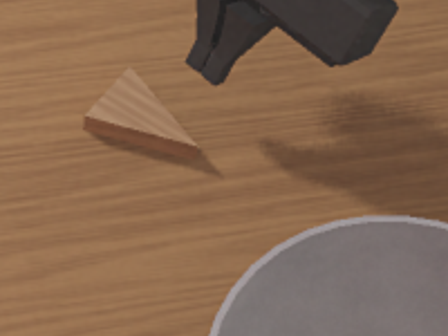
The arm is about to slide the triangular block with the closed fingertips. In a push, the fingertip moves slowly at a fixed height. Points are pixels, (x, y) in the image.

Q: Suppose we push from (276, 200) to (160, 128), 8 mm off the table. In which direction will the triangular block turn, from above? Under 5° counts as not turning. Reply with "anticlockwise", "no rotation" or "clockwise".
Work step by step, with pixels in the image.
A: In the image, it goes mostly left.
The center of mass is at (136, 116).
The push's line passes through the center of mass.
Pushing left, through the center of mass, slides it with almost no turn.
Answer: no rotation
